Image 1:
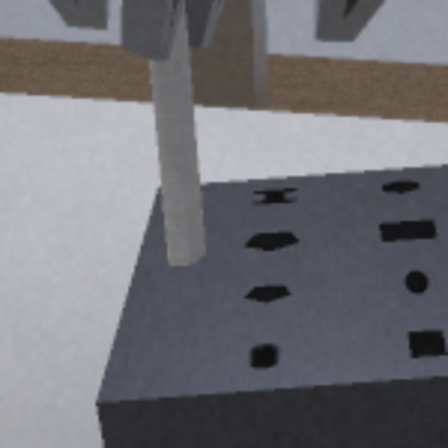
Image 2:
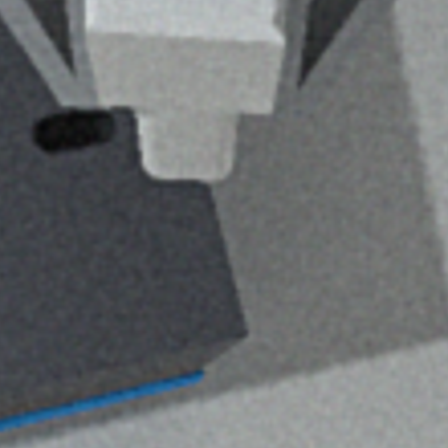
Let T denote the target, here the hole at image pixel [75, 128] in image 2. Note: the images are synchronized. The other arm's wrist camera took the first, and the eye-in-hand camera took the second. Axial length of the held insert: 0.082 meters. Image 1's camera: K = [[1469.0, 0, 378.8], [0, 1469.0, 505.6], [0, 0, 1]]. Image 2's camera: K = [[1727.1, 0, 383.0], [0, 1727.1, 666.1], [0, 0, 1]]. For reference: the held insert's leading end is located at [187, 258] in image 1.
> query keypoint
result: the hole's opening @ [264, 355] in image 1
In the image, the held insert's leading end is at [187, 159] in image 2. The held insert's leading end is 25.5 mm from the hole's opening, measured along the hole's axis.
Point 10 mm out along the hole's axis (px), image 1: [258, 310]
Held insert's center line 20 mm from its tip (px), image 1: [178, 152]
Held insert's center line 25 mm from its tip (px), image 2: [187, 110]
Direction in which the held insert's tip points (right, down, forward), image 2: [-0.11, -0.07, 0.99]
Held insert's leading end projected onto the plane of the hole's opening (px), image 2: [164, 198]
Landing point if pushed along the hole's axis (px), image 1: [204, 379]
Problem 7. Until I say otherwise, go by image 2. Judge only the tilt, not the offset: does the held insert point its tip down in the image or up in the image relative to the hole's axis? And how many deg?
0°
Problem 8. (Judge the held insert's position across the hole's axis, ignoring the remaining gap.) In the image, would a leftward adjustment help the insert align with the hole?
Yes
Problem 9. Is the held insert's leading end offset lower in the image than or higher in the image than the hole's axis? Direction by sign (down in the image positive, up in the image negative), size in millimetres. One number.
9
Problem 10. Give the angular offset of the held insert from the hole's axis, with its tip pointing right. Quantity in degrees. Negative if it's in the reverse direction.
7
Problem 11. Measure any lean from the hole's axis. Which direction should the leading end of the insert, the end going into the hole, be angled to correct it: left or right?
left
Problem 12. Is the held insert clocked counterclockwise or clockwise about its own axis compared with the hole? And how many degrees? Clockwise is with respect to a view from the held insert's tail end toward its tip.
16° clockwise
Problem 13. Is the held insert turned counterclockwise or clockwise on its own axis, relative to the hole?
Clockwise
